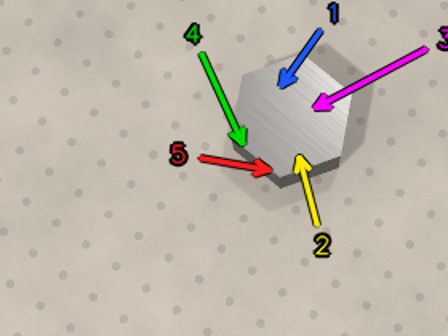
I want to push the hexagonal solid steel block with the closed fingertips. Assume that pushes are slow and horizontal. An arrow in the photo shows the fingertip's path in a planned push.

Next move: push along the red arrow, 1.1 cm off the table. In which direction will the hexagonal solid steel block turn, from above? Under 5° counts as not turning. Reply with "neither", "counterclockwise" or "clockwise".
counterclockwise
